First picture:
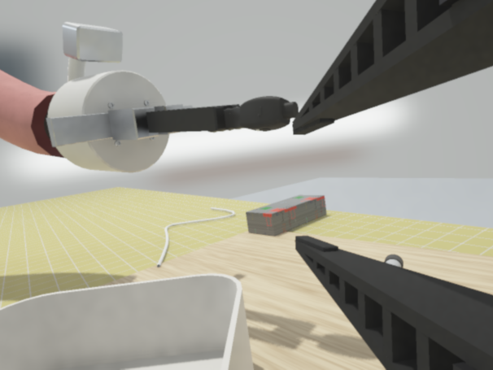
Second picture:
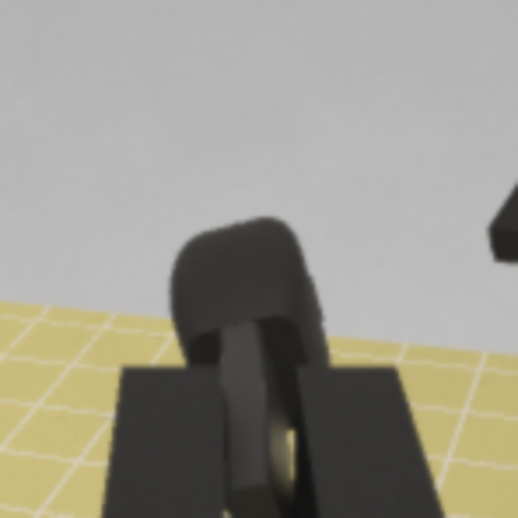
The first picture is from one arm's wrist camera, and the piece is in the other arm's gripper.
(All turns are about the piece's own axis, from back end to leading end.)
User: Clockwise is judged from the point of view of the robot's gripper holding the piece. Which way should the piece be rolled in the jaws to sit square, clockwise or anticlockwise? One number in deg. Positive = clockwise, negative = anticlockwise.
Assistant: 16
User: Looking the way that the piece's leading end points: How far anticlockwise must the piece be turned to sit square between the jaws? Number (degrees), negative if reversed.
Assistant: -16
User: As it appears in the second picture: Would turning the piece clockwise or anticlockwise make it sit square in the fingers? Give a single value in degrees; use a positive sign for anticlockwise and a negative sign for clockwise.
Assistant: -16
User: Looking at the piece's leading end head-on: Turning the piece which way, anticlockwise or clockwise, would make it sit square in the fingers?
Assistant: Anticlockwise
